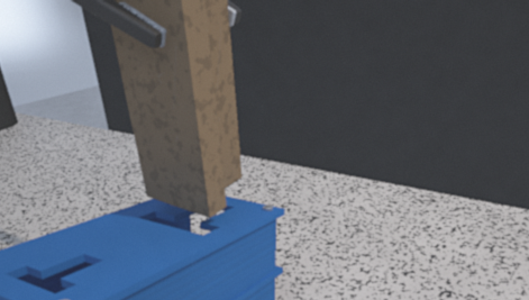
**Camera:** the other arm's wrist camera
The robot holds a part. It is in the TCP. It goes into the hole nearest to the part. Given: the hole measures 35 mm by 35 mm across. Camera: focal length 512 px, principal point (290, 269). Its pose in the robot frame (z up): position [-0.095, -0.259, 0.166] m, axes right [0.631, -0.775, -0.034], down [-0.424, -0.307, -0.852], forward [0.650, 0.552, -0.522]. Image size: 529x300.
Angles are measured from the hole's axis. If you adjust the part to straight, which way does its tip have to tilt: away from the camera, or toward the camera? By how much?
Toward the camera, 11 degrees
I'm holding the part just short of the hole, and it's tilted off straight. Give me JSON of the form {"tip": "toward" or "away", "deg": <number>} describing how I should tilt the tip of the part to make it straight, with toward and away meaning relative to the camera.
{"tip": "toward", "deg": 11}
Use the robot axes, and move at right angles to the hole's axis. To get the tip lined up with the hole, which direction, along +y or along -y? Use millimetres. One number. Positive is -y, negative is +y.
1.0
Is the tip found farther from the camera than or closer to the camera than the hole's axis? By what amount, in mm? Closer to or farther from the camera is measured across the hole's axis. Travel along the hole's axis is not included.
4.7 mm farther
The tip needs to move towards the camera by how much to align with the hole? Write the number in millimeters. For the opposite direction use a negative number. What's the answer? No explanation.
4.7
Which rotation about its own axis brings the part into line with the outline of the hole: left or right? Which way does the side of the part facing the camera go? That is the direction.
right
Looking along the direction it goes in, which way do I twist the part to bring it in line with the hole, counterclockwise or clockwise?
Twist it 2° counterclockwise.
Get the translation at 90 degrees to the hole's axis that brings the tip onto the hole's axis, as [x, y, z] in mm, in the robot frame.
[-6.0, -1.0, 0.8]
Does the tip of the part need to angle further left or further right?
Further left
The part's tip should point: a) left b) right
a
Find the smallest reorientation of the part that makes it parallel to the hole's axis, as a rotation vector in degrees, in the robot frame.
[-5, 11, 0]
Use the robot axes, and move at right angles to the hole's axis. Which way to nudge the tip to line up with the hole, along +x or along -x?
-x
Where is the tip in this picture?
(205, 191)
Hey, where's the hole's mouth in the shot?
(197, 214)
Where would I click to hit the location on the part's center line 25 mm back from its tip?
(197, 136)
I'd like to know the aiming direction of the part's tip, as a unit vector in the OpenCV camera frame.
[0.02, 0.81, 0.59]
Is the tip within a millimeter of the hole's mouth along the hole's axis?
no
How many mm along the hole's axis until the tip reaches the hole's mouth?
8.8 mm
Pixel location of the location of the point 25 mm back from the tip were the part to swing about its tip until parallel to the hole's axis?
(202, 132)
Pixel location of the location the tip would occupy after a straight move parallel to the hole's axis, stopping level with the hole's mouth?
(206, 210)
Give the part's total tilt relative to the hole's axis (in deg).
12
